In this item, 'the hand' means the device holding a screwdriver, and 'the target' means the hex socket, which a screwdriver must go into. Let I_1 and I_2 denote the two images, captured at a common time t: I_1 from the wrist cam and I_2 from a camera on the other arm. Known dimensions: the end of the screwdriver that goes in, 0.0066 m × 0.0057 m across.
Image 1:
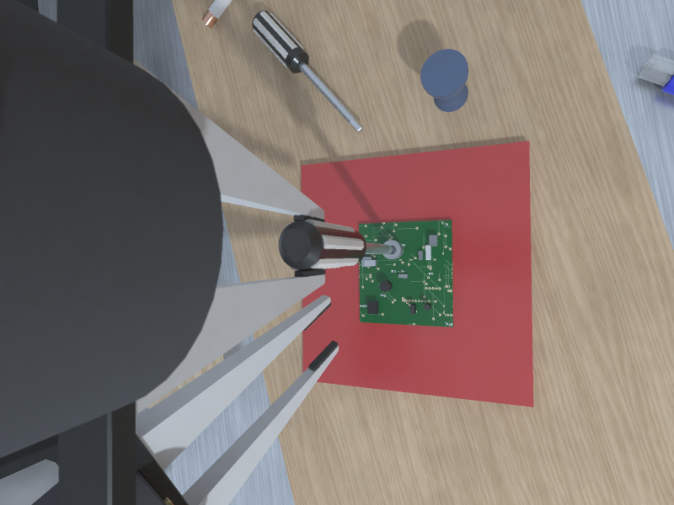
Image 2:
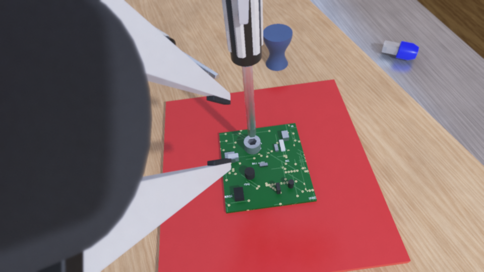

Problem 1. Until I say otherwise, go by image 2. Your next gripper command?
It's lined up and straight, so push it straight in.
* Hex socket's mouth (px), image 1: [391, 249]
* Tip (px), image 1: [388, 249]
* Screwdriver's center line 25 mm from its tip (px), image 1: [378, 249]
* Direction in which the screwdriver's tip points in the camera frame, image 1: [0.37, 0.01, 0.93]
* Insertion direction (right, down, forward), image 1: [0.37, 0.01, 0.93]
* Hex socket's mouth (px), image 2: [252, 141]
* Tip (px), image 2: [252, 134]
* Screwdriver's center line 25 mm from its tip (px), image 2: [250, 114]
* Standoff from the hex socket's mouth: 9.1 mm
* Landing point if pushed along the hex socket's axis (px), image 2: [252, 141]
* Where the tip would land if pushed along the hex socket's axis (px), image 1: [391, 249]
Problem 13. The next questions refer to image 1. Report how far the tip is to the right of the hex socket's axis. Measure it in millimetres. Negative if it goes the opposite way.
+0.3
